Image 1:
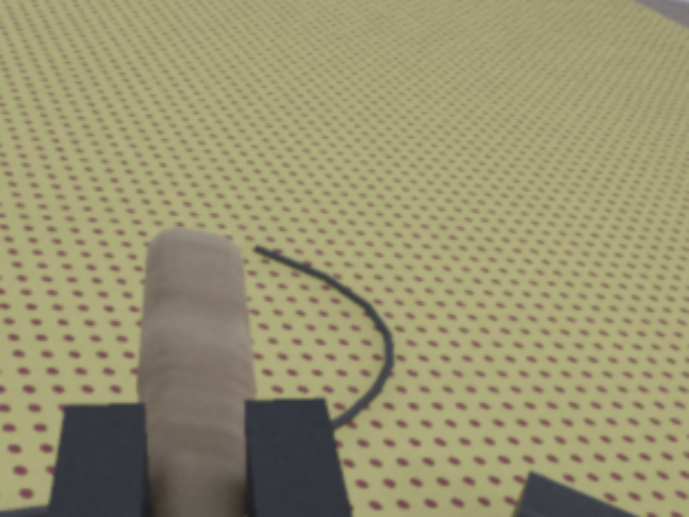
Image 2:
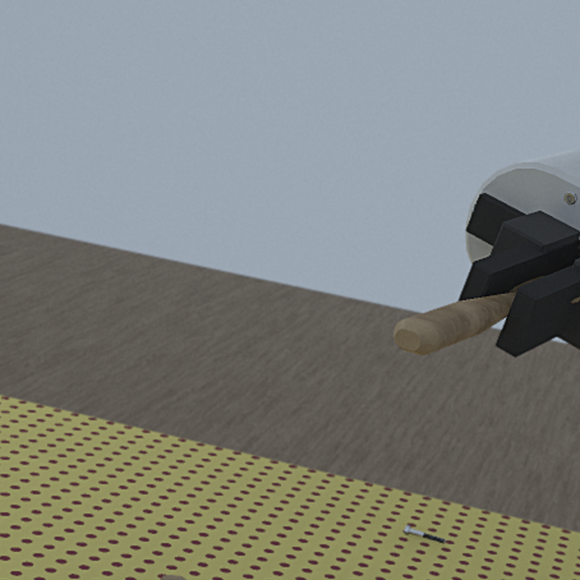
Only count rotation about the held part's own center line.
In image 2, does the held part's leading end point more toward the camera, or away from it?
toward

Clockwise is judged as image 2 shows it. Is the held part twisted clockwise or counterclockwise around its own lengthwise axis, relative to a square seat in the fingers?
counterclockwise

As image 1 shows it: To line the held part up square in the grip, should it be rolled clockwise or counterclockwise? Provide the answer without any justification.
counterclockwise
